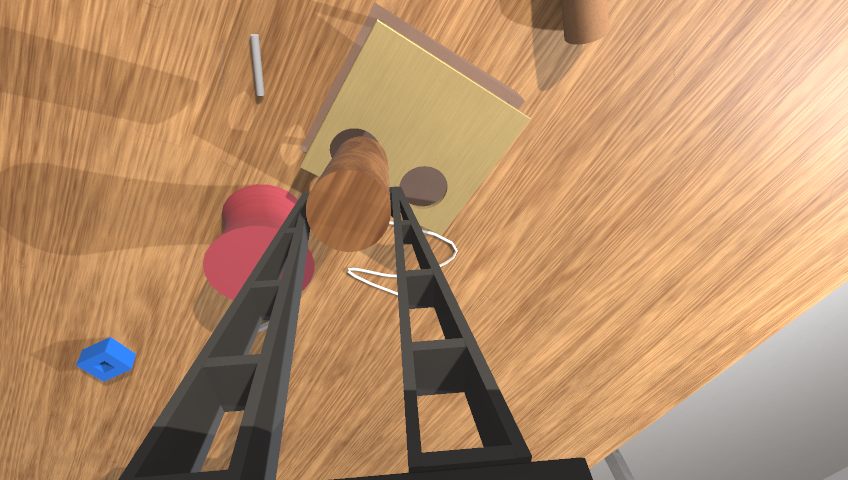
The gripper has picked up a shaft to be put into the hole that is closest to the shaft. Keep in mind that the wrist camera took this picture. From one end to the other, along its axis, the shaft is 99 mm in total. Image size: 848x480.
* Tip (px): (361, 163)
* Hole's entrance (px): (355, 153)
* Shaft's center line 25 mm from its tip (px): (359, 172)
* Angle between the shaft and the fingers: 19°
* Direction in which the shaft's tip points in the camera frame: [-0.07, -0.33, 0.94]
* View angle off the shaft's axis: 10°
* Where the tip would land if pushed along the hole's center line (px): (361, 152)
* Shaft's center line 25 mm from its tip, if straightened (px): (360, 186)
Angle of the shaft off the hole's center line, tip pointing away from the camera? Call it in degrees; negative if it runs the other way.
16
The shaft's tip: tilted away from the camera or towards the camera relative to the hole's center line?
Away
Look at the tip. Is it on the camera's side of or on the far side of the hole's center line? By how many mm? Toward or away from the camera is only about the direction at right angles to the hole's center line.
0.5 mm to the camera's side
